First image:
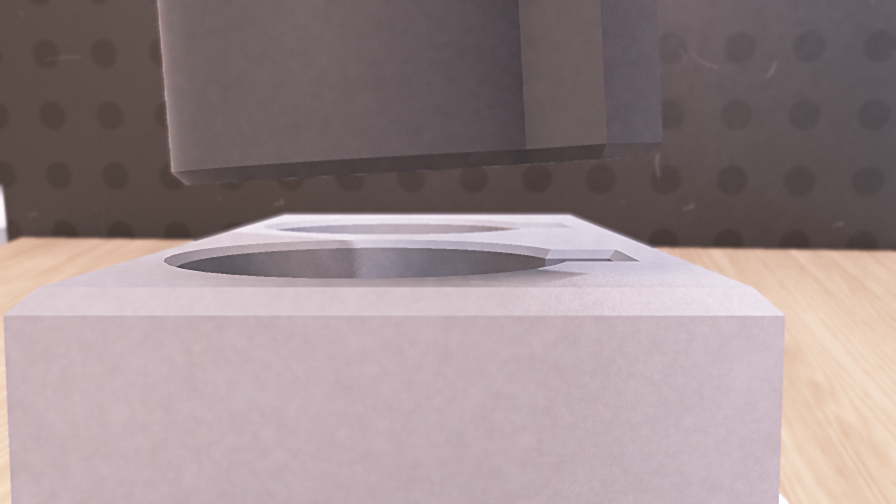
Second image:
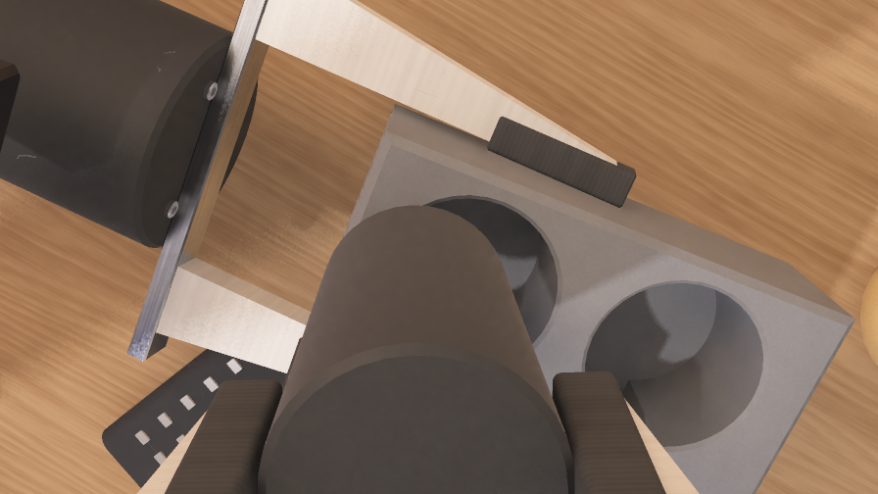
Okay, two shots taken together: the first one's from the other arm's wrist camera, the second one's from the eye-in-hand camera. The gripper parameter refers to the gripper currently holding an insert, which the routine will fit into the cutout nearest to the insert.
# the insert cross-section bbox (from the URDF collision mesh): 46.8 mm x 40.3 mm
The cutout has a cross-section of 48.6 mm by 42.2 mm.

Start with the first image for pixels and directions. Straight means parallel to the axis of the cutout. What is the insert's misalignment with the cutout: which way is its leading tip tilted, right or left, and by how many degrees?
Right, 3 degrees
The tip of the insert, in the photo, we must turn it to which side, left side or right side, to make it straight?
left
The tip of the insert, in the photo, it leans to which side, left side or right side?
right
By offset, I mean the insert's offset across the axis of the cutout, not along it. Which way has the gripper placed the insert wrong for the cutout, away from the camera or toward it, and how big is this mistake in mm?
Toward the camera, 11.6 mm.
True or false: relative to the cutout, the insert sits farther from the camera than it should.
False
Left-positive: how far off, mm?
-1.7 mm
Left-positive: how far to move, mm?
1.7 mm
